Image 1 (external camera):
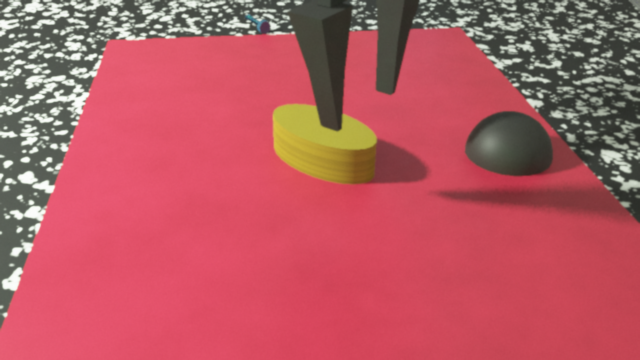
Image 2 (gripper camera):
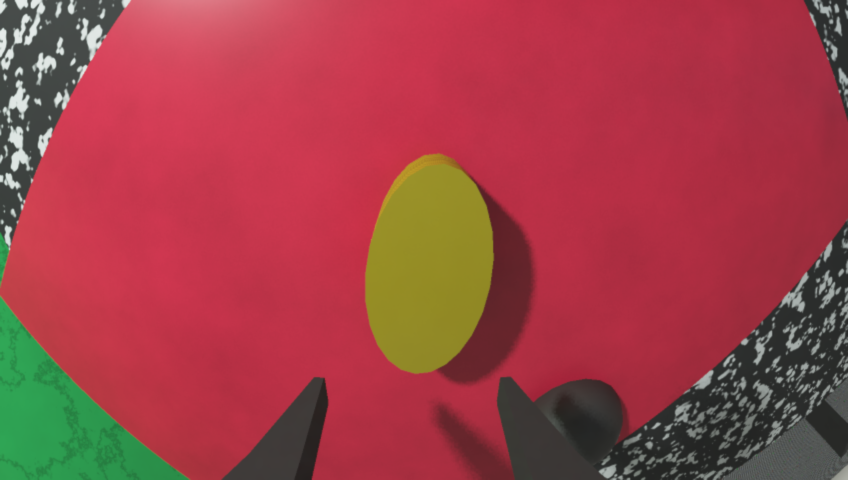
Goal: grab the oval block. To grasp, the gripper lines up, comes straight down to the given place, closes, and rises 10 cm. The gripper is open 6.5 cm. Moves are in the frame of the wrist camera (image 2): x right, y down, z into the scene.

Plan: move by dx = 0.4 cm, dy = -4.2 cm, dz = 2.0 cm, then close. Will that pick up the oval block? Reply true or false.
true
